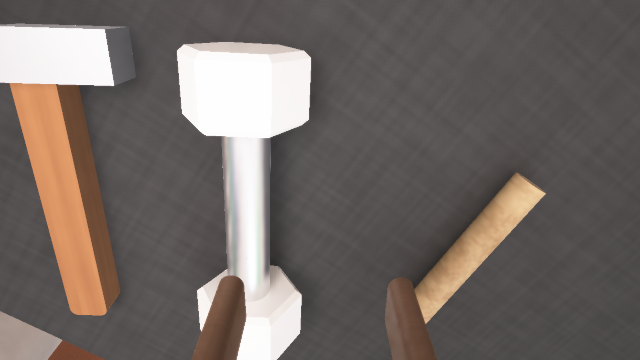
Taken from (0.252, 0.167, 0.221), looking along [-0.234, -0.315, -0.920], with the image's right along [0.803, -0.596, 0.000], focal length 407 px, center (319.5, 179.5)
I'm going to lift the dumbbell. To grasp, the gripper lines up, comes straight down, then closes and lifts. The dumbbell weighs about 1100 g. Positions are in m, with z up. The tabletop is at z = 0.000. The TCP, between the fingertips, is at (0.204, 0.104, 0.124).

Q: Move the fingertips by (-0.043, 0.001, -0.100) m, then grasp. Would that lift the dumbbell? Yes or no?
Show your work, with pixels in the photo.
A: Open fingertips: (216, 213) and (291, 214)
Their height above the table: 0.024 m
Way in: clear.
The fingers overlap it by 0.015 m from their tips.
Width at the pads: 0.024 m
Once gripped, the pads press on it head-on.
Weight: about 1100 g
Center of mass: (247, 212), 0.002 m horizontally from the middle of where it's gripped
The pads can hold that.
Answer: Yes

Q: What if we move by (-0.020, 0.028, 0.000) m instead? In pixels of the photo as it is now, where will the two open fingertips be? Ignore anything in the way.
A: (130, 268) and (274, 270)

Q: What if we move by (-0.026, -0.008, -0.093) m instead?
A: (247, 215) and (325, 216)

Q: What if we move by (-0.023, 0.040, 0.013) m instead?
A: (60, 272) and (226, 274)

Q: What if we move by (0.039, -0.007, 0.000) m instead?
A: (369, 245) and (517, 247)

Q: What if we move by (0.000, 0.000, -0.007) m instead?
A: (250, 282) and (381, 283)

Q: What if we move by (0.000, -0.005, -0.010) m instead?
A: (261, 287) and (389, 288)

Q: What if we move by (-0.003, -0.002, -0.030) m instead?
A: (256, 251) and (368, 253)
